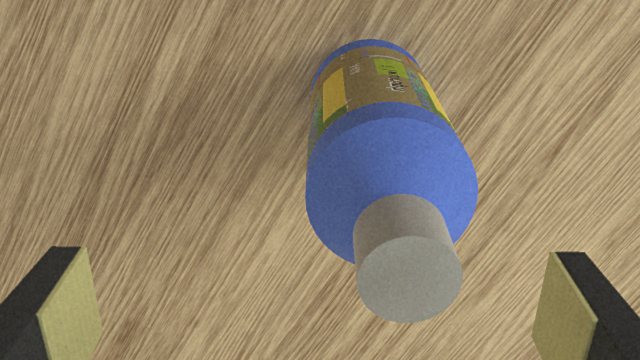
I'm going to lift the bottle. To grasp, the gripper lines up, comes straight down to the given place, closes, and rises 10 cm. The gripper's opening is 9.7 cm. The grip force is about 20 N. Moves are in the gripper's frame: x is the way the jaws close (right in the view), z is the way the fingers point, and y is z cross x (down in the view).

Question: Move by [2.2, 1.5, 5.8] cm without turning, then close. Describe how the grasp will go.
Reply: It's held firmly, and lifts cleanly.
